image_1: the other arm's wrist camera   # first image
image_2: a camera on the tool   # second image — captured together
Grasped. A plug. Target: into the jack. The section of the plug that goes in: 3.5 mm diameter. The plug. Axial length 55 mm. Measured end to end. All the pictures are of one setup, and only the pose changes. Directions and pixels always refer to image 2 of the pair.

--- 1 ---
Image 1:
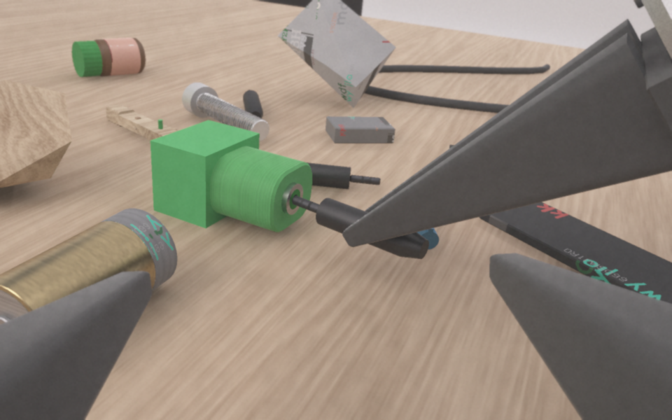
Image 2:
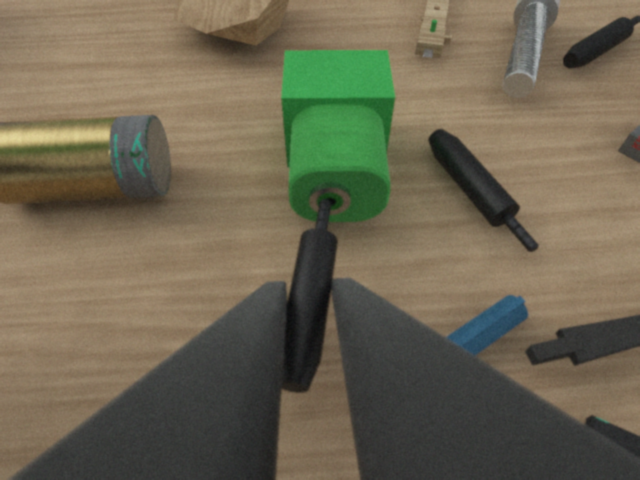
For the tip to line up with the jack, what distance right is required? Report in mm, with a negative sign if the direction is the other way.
1.2
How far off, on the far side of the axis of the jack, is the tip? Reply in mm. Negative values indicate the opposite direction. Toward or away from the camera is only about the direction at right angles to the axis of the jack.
-0.4
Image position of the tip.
(325, 201)
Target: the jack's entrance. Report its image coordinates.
(329, 201)
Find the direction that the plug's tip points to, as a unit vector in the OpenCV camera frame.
[0.14, -0.80, 0.59]

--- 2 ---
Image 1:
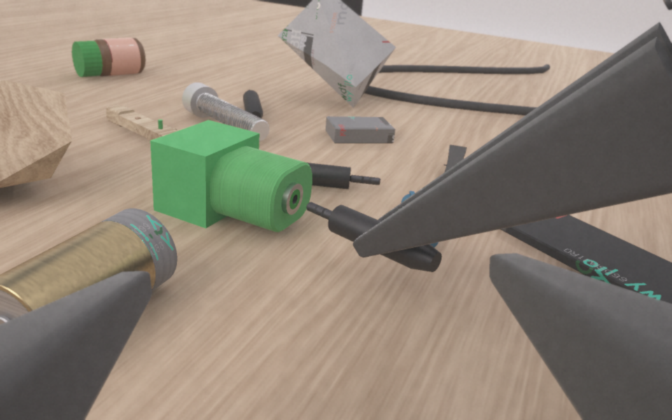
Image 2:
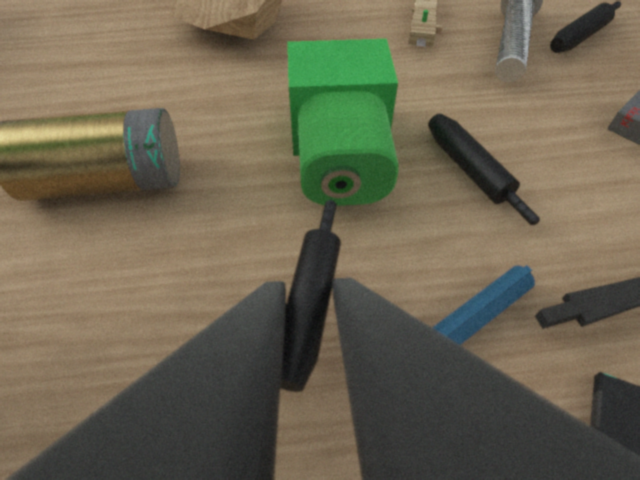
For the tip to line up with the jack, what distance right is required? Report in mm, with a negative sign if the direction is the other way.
3.4
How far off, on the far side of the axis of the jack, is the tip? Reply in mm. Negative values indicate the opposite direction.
-1.2
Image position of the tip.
(331, 202)
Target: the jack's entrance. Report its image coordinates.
(341, 184)
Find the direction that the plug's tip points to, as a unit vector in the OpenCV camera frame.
[0.19, -0.78, 0.59]
